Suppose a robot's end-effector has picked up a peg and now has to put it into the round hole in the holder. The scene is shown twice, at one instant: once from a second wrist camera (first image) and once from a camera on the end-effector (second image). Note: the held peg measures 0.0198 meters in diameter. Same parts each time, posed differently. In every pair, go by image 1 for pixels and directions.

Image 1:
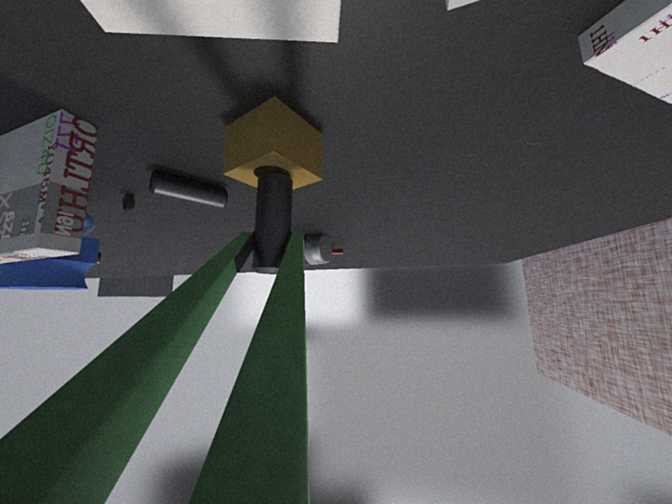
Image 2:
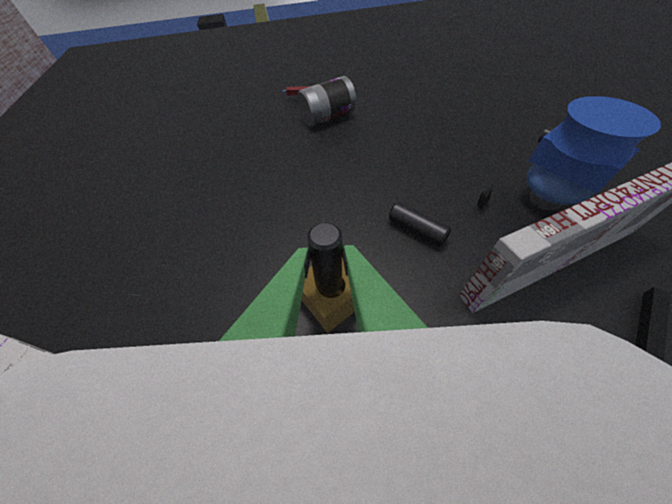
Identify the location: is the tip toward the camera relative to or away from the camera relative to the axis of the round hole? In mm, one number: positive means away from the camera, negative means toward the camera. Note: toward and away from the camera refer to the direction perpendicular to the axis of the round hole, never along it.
1.2
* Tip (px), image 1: (275, 177)
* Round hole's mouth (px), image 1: (272, 174)
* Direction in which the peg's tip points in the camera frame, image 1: [0.01, -0.98, 0.17]

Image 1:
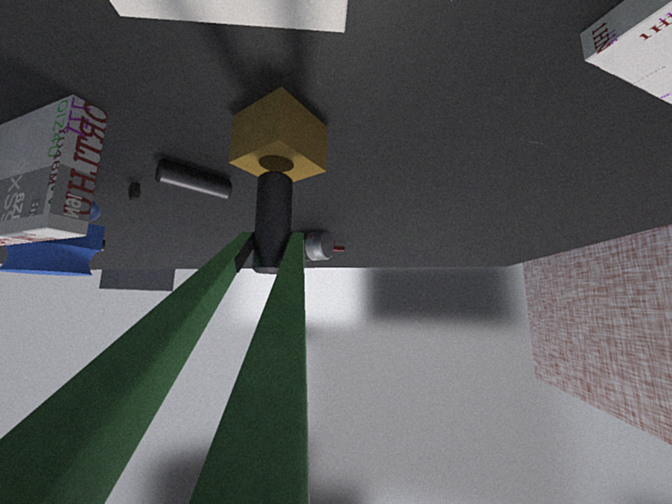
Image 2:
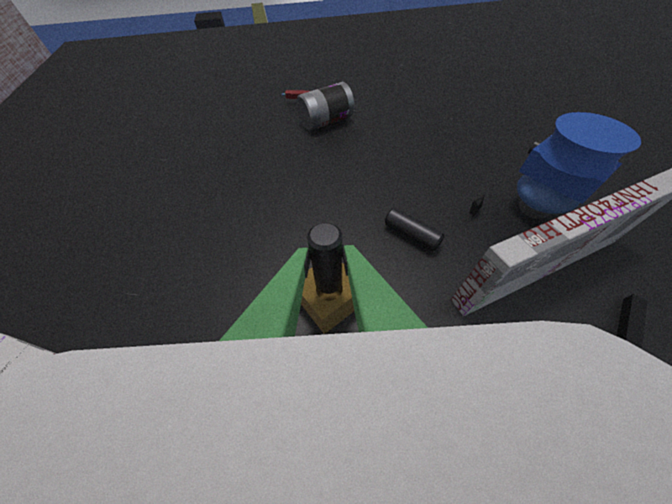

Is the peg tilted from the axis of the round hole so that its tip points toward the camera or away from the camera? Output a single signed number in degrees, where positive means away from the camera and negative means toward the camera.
0

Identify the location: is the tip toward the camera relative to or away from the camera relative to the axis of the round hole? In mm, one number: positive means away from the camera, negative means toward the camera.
0.0
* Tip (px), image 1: (275, 177)
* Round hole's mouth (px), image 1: (276, 164)
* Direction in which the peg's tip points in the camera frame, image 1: [0.01, -0.98, 0.17]

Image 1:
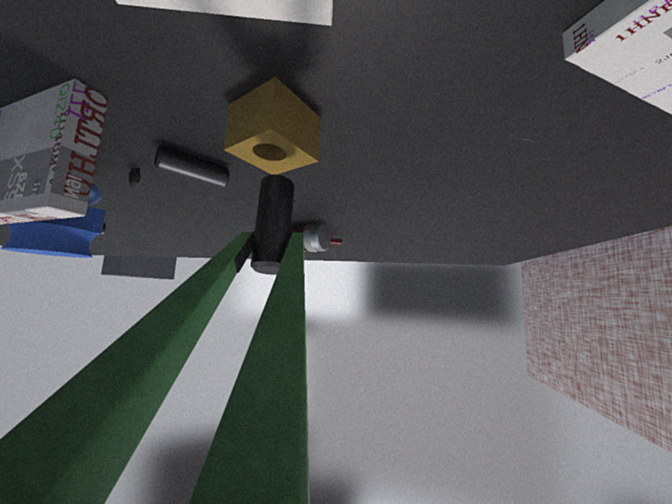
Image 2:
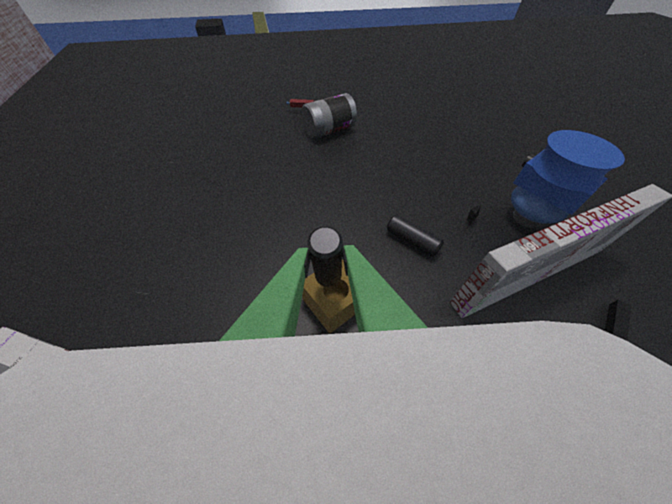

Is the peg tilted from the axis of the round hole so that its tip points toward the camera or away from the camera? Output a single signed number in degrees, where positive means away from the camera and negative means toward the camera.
12

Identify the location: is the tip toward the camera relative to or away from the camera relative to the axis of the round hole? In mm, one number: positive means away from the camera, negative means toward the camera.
1.1
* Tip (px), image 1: (278, 182)
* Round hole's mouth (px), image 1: (269, 152)
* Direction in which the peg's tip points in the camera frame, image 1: [0.01, -0.94, 0.35]
